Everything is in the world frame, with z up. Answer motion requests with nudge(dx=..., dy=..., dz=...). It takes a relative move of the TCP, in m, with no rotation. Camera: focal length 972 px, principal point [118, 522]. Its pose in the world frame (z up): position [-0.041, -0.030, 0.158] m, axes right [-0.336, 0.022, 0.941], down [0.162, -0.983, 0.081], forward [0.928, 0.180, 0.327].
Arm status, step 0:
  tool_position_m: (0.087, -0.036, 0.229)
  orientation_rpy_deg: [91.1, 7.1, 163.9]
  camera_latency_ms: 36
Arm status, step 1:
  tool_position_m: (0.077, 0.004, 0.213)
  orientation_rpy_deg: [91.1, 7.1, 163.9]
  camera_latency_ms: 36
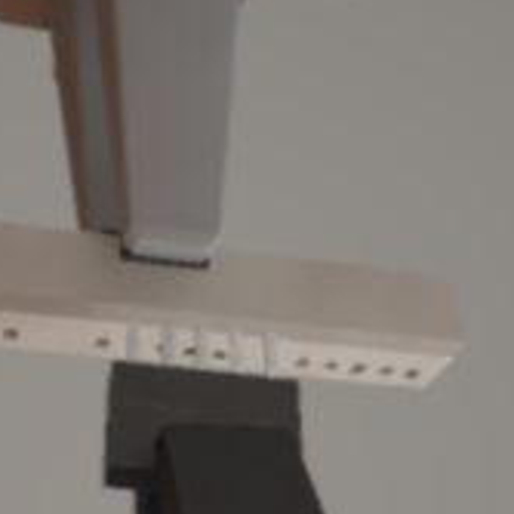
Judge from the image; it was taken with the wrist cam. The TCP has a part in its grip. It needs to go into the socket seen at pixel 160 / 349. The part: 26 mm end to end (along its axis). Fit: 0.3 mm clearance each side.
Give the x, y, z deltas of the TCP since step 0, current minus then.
(-0.010, 0.040, -0.016)
